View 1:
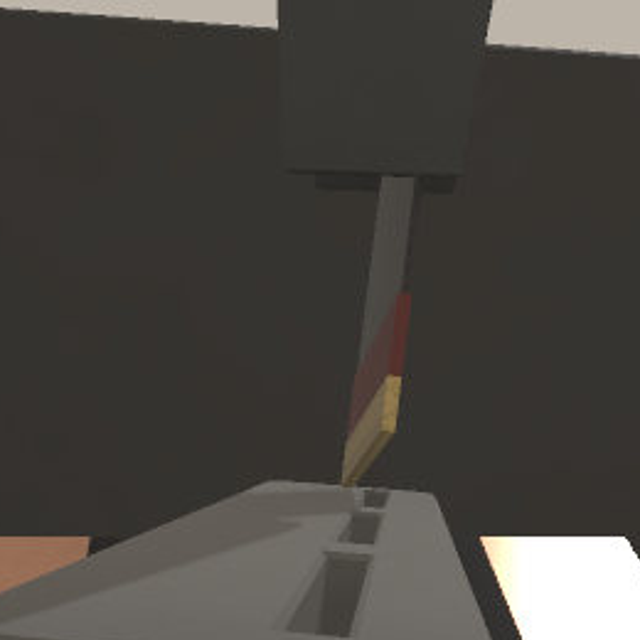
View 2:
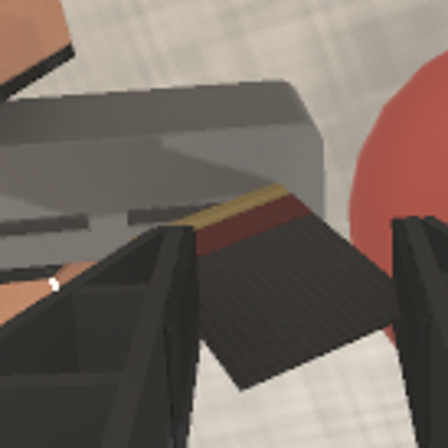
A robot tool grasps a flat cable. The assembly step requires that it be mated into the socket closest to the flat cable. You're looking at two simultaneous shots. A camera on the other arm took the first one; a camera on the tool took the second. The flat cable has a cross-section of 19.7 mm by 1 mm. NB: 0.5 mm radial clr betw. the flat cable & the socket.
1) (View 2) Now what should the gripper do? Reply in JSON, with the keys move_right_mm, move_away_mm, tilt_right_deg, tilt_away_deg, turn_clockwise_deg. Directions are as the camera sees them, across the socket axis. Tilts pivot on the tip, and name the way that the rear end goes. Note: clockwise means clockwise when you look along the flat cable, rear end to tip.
{"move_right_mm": 0.6, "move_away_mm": 1.1, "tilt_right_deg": -16, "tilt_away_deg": -3, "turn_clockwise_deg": 10}
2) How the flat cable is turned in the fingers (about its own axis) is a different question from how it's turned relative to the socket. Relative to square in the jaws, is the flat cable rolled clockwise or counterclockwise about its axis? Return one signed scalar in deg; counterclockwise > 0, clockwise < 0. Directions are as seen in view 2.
10
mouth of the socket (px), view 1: (373, 498)
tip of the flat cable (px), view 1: (364, 462)
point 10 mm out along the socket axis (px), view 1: (387, 371)
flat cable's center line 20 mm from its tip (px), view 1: (395, 218)
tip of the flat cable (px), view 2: (206, 213)
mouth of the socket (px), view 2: (211, 211)
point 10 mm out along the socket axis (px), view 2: (217, 244)
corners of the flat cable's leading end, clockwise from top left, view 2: (129, 238), (278, 182), (279, 189), (131, 246)
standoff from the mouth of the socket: 2.8 mm
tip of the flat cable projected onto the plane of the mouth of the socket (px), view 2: (204, 204)
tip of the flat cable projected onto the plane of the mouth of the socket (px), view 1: (361, 497)
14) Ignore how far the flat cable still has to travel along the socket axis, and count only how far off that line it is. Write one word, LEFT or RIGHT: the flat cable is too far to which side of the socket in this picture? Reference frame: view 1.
LEFT
